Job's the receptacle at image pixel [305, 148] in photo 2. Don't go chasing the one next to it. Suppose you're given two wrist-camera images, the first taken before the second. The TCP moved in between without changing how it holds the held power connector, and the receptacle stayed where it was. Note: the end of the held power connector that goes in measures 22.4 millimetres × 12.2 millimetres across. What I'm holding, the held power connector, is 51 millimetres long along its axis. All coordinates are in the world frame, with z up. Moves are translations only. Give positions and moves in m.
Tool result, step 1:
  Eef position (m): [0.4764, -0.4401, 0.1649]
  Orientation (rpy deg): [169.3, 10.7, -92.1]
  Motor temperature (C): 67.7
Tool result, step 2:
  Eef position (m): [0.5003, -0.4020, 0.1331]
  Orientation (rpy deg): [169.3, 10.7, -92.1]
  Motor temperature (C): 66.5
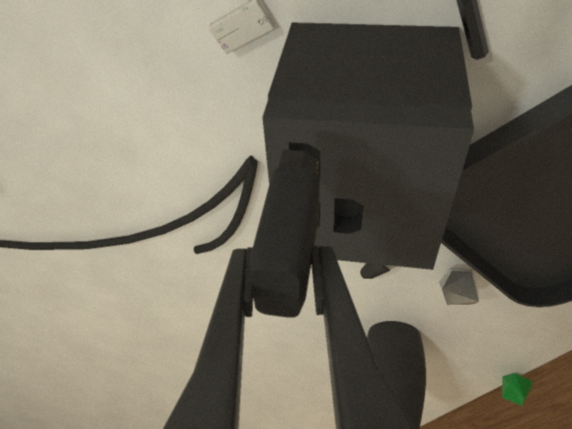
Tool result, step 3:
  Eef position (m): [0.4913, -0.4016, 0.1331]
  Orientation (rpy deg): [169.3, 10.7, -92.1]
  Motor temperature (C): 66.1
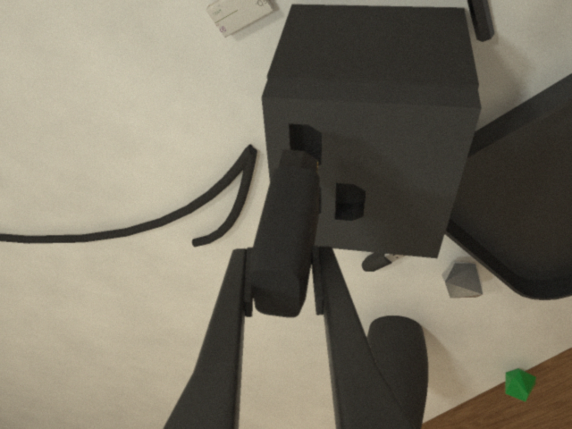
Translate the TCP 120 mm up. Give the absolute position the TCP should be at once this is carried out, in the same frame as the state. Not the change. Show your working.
Now at [0.4913, -0.4016, 0.1331]
Move by [0.0000, 0.0000, 0.1200]
x: 0.4913 + 0.0000 = 0.4913
y: -0.4016 + 0.0000 = -0.4016
z: 0.1331 + 0.1200 = 0.2531
So: [0.4913, -0.4016, 0.2531]
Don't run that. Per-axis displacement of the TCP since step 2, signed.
[-0.0090, 0.0004, 0.0000]
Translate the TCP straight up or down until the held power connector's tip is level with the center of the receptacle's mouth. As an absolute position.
[0.4913, -0.4016, 0.1117]
